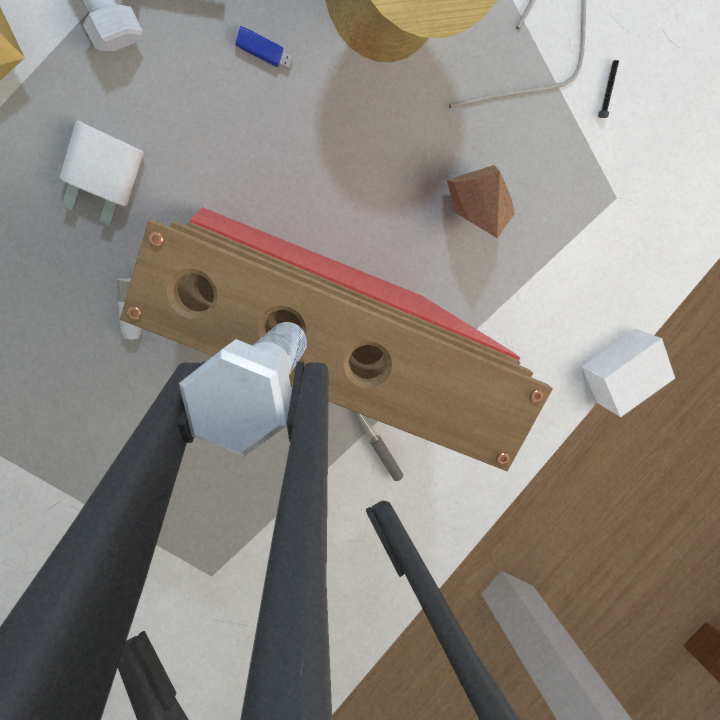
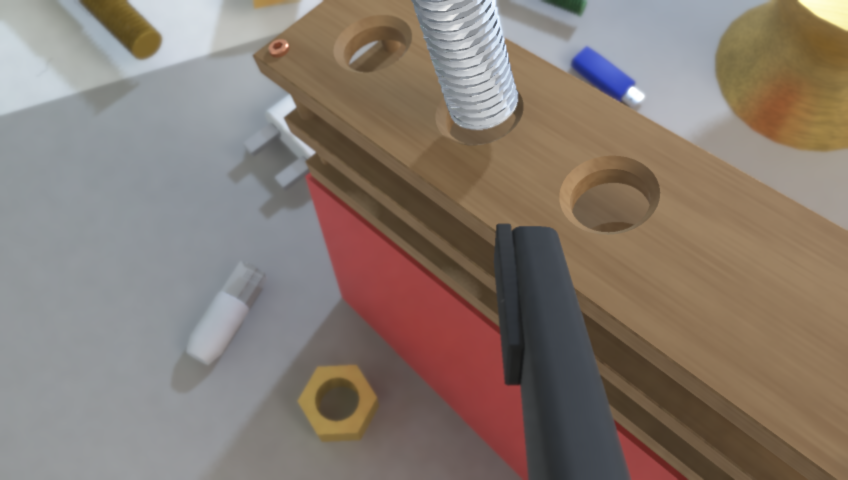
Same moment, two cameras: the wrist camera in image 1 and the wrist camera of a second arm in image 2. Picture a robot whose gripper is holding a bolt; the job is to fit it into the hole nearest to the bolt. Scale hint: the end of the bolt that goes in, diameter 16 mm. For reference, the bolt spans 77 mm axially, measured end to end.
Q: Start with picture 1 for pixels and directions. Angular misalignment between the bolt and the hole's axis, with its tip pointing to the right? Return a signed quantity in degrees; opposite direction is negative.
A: 2
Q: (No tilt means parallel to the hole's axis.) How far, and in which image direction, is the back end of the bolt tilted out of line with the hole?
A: 2° to the left
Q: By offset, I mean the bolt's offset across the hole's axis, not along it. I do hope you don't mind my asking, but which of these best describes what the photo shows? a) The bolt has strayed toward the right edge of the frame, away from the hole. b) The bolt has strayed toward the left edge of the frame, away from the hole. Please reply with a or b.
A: a
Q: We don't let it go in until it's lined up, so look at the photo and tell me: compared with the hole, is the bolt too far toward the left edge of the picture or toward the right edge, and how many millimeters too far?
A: Toward the right edge, 3.5 mm
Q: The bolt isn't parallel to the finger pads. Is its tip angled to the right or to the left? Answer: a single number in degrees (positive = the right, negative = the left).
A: 2
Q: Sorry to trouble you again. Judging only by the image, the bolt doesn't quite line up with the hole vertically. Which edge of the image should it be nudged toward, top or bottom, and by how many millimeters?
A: Top, 3.0 mm
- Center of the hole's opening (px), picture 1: (281, 330)
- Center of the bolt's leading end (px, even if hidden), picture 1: (288, 340)
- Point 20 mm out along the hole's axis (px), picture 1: (272, 340)
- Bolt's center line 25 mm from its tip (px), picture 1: (275, 355)
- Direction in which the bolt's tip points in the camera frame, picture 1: [0.03, -0.27, 0.96]
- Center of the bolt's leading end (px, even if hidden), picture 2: (483, 104)
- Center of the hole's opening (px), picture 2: (479, 111)
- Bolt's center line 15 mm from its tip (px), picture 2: (469, 55)
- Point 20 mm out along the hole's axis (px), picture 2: (463, 47)
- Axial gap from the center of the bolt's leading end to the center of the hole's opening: 6.3 mm
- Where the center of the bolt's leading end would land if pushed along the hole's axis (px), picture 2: (487, 123)
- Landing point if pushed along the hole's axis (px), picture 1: (290, 337)
